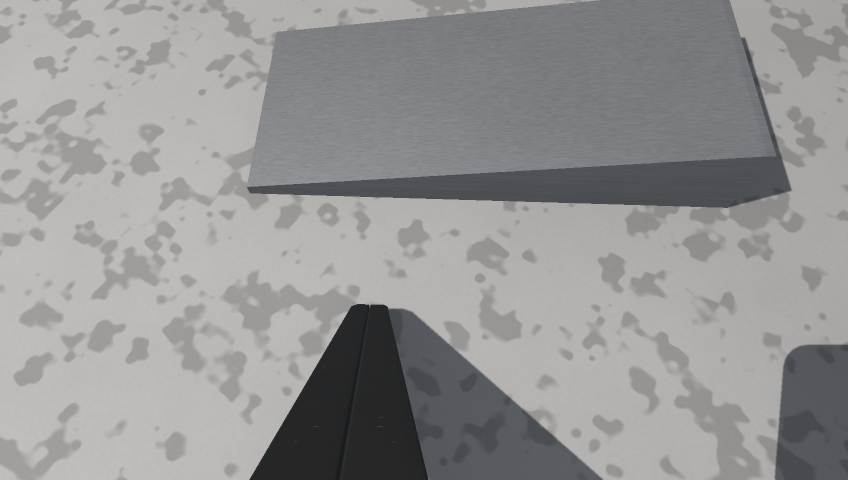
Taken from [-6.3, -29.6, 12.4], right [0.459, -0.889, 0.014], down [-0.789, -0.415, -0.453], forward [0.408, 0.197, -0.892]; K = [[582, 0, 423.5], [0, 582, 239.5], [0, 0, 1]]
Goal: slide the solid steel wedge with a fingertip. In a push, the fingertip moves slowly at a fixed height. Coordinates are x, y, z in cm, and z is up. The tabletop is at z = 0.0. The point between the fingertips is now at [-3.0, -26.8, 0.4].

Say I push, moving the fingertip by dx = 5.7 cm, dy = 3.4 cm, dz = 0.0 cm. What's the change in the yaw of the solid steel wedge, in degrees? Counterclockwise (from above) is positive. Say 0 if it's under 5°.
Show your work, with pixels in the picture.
The push goes from [370, 312] to [365, 78].
In the picture, it goes mostly up.
The center of mass is at [548, 100]. Projected to the push's height, it's at [545, 109].
The push's line passes left of the center of mass.
Pushing up, left of the center of mass, turns it clockwise.
Answer: -27
